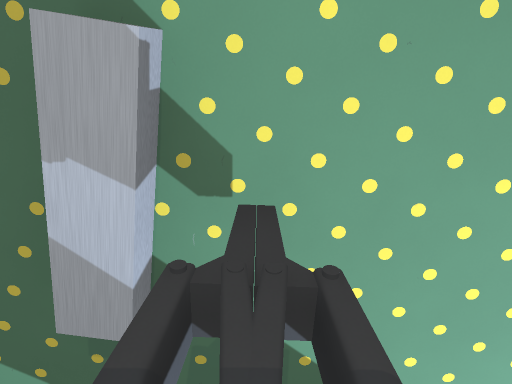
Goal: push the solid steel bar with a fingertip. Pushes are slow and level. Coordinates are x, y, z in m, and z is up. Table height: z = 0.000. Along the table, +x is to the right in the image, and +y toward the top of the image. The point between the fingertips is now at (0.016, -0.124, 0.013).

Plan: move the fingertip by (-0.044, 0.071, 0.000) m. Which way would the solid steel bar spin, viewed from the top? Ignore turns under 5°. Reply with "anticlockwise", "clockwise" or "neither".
anticlockwise

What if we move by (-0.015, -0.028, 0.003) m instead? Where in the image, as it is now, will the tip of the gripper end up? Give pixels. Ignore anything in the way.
(219, 287)

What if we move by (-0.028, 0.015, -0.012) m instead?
(189, 180)

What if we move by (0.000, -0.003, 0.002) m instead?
(256, 233)
